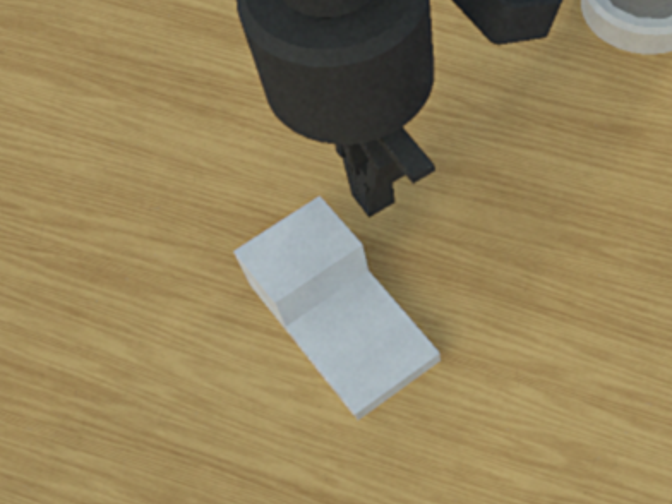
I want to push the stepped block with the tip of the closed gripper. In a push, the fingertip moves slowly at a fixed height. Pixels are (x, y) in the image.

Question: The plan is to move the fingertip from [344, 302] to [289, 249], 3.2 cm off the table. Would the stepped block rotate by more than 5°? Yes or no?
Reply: No
